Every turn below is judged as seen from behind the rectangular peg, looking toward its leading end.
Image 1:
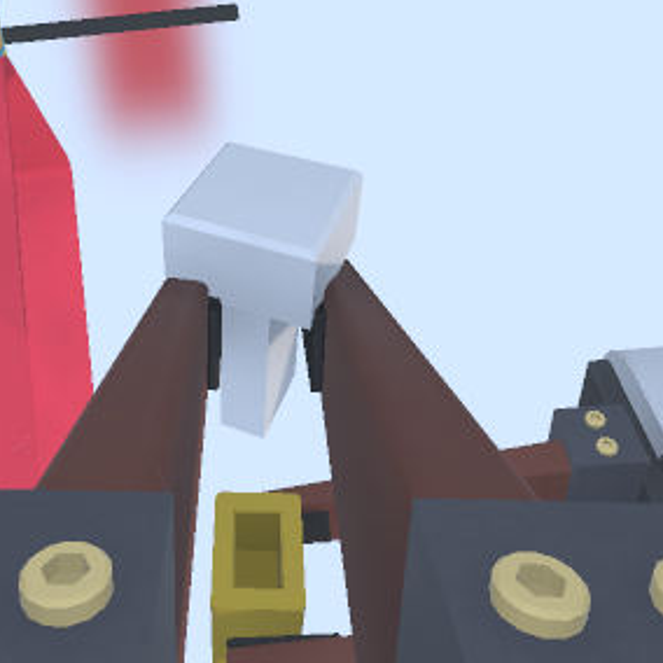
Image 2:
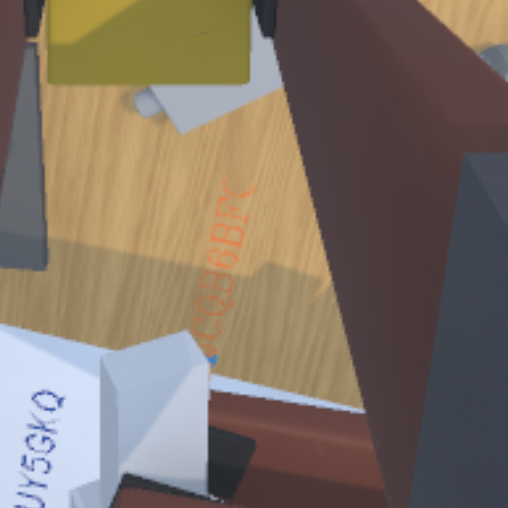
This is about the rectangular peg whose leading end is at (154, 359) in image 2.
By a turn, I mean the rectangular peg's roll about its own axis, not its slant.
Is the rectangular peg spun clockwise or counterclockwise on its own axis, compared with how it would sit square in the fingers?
Clockwise
